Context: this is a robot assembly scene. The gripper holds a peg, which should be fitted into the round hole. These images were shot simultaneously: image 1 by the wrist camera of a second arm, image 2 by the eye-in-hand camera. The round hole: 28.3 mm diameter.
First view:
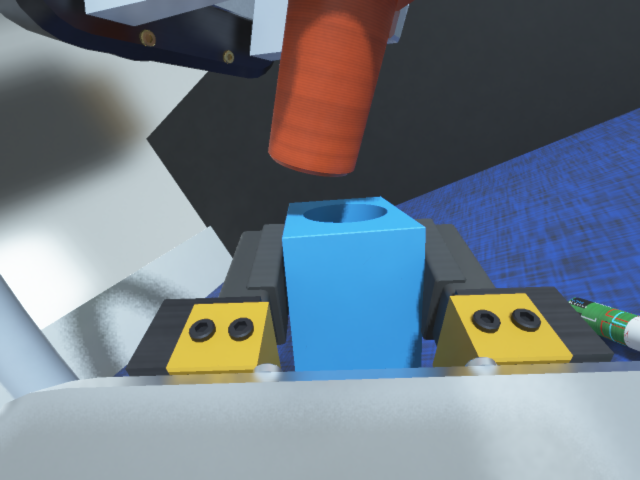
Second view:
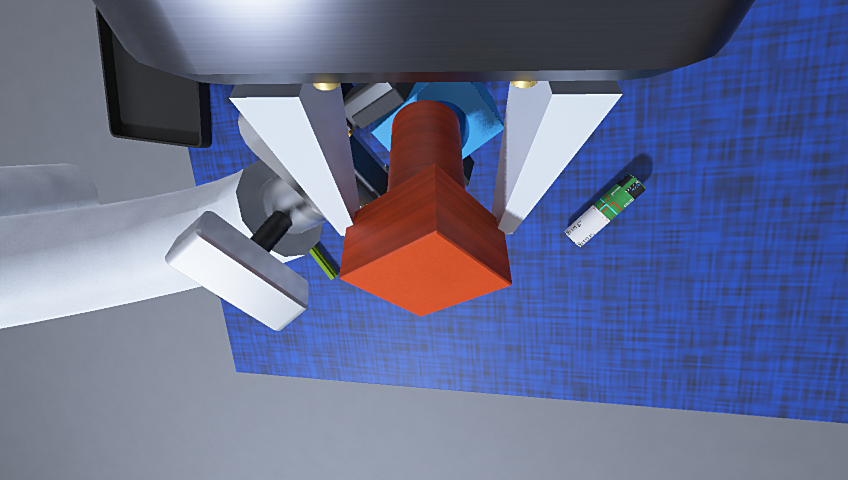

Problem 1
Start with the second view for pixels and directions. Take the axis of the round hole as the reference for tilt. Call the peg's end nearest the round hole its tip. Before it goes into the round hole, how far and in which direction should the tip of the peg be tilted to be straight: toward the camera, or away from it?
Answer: 18.3° away from the camera
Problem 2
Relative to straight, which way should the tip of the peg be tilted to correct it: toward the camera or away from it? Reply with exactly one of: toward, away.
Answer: away
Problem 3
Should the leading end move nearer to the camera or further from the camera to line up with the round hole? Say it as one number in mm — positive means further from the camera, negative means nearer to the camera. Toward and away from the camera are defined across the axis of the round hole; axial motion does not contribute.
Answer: 9
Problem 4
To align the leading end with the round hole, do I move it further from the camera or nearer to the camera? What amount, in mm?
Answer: further, 9 mm
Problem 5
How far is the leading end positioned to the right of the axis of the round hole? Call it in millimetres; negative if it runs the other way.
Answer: -6
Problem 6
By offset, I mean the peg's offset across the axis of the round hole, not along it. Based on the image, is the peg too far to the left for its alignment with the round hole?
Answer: Yes
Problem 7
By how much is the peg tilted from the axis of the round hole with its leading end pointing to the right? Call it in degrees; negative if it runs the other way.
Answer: -0.8
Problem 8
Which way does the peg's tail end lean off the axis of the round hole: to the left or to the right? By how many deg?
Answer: right, 0.8 degrees
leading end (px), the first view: (311, 163)
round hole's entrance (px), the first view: (345, 212)
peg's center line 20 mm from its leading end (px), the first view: (323, 97)
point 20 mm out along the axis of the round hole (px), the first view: (342, 151)
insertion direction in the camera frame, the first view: [0.06, 0.96, 0.28]
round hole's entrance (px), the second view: (439, 131)
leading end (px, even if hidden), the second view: (425, 127)
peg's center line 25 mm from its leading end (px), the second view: (426, 170)
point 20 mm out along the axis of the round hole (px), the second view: (439, 149)
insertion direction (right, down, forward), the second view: [0.02, -0.61, 0.80]
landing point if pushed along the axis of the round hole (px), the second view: (426, 113)
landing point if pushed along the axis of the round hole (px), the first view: (314, 213)
